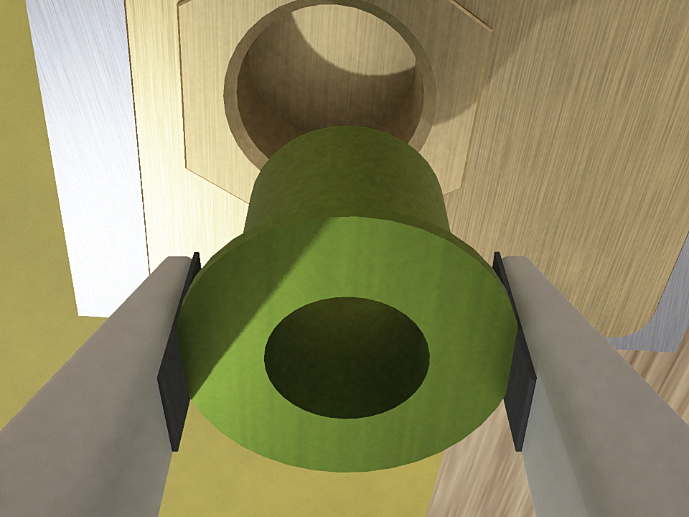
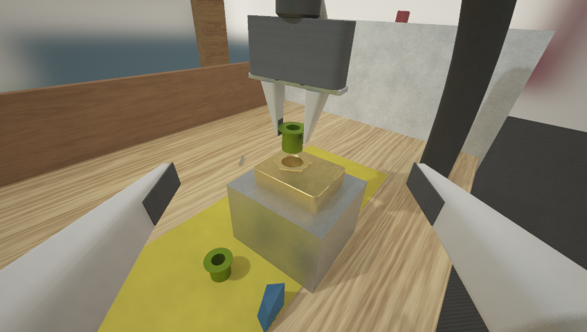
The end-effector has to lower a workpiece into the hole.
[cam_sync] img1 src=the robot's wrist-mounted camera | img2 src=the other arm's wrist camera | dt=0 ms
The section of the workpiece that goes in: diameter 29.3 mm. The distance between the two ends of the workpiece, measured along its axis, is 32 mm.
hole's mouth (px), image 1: (330, 104)
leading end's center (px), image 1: (346, 215)
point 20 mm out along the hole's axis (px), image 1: (327, 158)
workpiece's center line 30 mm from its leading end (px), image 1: (346, 350)
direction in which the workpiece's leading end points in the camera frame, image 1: [0.00, -0.58, 0.81]
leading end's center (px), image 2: (292, 148)
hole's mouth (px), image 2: (292, 160)
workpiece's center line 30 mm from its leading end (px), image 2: (293, 128)
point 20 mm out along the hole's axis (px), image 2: (293, 148)
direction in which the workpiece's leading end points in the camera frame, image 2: [-0.05, 0.84, 0.54]
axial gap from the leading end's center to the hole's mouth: 24 mm
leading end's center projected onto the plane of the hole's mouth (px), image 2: (291, 163)
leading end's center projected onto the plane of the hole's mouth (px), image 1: (346, 142)
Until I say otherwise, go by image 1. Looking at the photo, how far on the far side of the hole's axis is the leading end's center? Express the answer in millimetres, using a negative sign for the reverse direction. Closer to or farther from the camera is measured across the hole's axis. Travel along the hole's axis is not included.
7
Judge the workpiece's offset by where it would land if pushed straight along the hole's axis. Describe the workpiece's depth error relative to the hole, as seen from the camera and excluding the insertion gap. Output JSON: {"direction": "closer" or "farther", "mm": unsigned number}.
{"direction": "farther", "mm": 7}
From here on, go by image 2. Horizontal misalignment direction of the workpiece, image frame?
left
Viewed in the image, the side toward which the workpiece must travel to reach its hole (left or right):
Right
